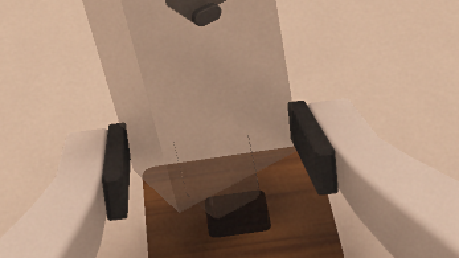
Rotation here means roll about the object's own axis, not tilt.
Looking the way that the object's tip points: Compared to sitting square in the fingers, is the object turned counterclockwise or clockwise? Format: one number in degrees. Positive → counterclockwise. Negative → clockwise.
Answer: +26
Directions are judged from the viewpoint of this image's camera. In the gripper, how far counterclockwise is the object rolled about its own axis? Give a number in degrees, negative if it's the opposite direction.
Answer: +26
